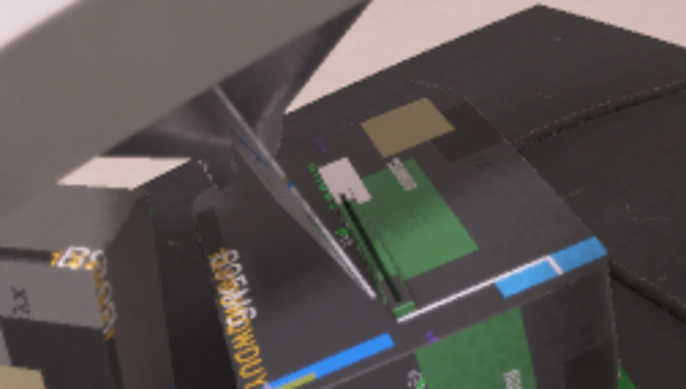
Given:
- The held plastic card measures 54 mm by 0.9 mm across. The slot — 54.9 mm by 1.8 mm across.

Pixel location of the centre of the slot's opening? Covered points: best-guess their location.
(367, 242)
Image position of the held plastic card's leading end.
(323, 245)
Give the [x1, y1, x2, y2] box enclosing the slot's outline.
[338, 193, 402, 301]
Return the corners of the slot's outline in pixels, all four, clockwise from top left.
(338, 196), (344, 193), (402, 298), (395, 301)
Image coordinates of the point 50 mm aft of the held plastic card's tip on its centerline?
(222, 115)
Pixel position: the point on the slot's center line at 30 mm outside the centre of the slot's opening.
(334, 150)
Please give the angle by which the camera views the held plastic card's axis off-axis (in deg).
48.9°
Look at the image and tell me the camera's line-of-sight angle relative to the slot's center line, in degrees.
54.1°
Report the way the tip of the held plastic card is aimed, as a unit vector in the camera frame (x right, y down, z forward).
[0.45, 0.50, 0.74]
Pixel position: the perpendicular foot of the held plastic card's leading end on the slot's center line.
(363, 229)
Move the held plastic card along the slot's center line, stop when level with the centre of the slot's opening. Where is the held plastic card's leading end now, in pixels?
(328, 258)
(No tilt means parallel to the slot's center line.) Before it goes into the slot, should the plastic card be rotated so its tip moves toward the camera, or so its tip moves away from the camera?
It should be rotated so its tip moves toward the camera.
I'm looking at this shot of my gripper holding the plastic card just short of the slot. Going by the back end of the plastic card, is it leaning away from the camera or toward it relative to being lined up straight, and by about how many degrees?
Toward the camera, 7.4°
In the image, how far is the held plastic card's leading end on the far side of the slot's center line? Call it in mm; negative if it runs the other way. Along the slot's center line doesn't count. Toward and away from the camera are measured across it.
-0.2
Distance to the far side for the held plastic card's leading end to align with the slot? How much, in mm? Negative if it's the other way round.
0.2
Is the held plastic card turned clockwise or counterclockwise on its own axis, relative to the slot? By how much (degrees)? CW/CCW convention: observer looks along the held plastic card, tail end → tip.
Counterclockwise, 12.5°
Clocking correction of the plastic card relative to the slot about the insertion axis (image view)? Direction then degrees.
CW 12.5 deg
